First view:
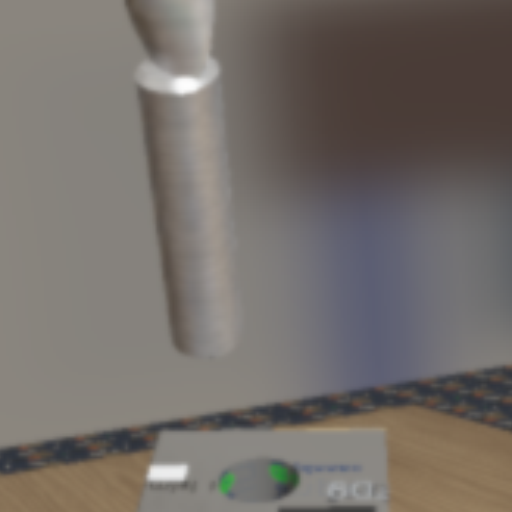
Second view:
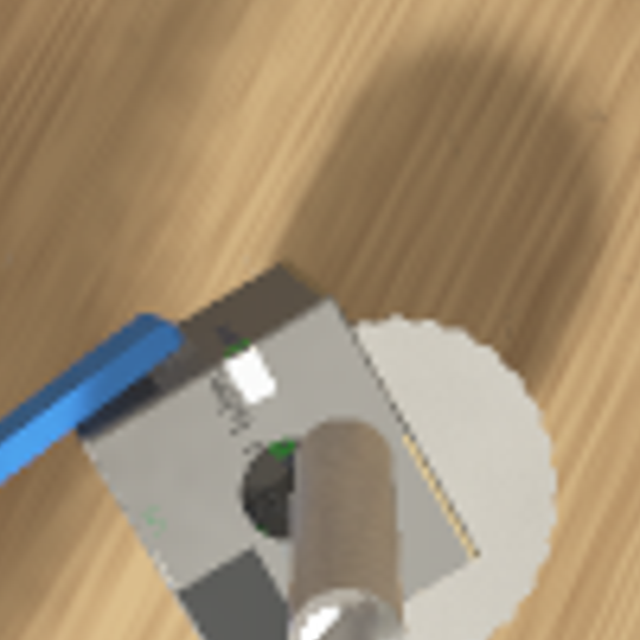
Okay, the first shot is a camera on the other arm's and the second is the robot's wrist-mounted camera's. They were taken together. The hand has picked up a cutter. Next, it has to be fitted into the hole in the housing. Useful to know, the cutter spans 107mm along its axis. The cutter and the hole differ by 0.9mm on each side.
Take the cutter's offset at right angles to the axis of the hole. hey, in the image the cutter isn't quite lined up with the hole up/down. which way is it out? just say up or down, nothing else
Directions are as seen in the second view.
up
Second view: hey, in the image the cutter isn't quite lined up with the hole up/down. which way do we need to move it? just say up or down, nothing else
down
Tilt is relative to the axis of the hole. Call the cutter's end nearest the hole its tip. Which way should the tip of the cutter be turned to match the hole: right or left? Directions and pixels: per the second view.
Left
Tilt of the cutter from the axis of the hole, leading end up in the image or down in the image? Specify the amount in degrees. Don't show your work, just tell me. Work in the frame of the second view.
8° up
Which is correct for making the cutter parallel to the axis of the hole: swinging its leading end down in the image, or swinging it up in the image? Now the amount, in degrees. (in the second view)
8° down
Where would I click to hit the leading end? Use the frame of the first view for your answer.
(207, 339)
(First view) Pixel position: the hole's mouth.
(259, 479)
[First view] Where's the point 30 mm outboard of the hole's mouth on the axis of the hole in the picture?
(246, 308)
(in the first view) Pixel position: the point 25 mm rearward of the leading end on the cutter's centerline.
(192, 208)
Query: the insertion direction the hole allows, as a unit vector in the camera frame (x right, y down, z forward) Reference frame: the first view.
[0.06, 0.92, 0.38]
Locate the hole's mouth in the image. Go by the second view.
(293, 490)
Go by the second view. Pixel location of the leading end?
(343, 461)
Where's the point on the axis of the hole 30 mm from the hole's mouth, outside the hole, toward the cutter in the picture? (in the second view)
(346, 555)
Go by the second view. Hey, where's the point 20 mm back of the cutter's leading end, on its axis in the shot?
(344, 530)
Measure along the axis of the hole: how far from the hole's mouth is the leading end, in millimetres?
22 mm
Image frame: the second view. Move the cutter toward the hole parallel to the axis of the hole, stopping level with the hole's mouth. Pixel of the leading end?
(304, 419)
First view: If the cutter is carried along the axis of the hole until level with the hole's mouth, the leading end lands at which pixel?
(218, 461)
